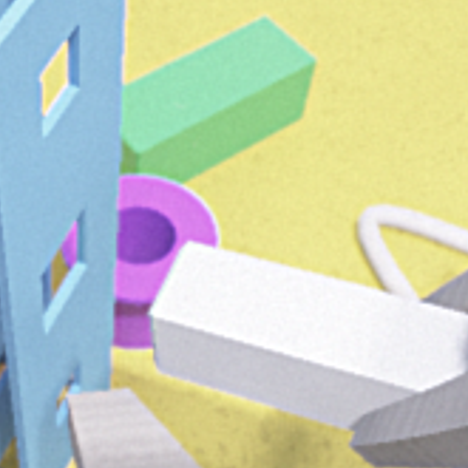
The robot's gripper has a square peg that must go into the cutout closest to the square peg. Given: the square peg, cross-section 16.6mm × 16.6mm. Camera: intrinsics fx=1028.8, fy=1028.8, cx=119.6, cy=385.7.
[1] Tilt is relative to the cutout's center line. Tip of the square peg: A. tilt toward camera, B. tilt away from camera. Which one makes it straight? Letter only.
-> A
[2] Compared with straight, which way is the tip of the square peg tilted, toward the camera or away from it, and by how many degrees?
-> Away from the camera, 5°
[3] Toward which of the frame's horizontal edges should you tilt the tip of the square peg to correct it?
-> Toward the top edge
